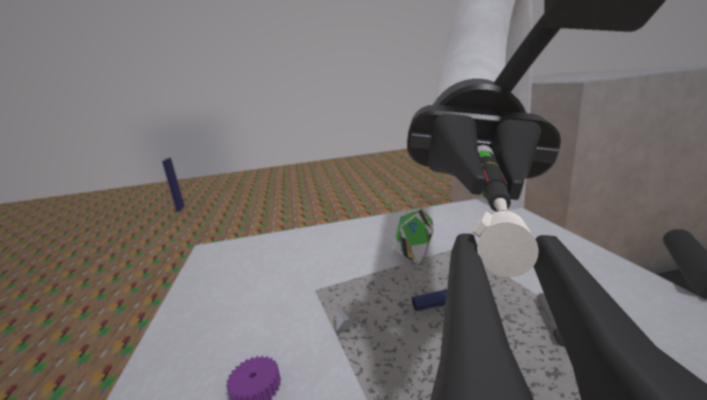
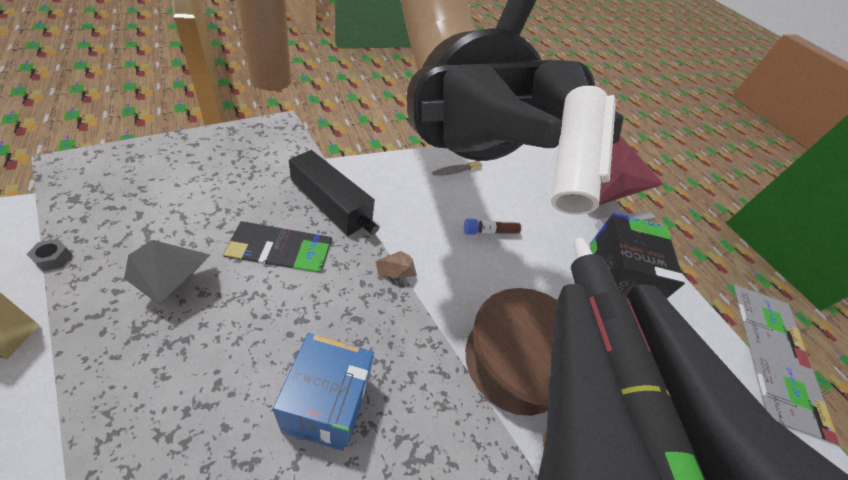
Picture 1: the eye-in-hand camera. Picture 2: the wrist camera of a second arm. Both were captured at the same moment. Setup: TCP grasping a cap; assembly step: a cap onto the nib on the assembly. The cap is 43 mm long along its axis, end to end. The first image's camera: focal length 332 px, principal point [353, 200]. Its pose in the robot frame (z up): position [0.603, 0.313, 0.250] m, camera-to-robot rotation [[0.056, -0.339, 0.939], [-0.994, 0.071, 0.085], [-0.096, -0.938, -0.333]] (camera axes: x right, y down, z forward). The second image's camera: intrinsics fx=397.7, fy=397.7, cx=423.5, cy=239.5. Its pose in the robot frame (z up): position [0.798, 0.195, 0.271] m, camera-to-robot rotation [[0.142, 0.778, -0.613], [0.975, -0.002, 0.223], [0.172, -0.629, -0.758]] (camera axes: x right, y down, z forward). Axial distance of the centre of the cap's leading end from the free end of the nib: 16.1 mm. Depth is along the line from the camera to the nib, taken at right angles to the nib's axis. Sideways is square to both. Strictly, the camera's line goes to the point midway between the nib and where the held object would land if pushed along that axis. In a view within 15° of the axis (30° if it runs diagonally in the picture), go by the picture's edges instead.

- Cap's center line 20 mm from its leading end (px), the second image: [580, 152]
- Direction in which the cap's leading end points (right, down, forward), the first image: [0.40, -0.04, 0.91]

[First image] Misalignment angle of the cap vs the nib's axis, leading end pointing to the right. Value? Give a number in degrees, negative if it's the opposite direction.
1
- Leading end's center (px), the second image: [574, 203]

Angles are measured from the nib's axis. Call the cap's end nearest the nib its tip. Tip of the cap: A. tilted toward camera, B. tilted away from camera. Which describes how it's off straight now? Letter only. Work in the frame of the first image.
B
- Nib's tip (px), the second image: [579, 241]

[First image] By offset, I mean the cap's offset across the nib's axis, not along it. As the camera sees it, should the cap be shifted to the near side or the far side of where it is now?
the far side
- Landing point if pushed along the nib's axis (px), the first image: [497, 210]
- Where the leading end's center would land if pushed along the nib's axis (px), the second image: [588, 240]
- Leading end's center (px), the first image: [504, 229]
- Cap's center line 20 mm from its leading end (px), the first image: [505, 237]
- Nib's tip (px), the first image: [503, 212]
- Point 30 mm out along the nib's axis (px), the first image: [519, 253]
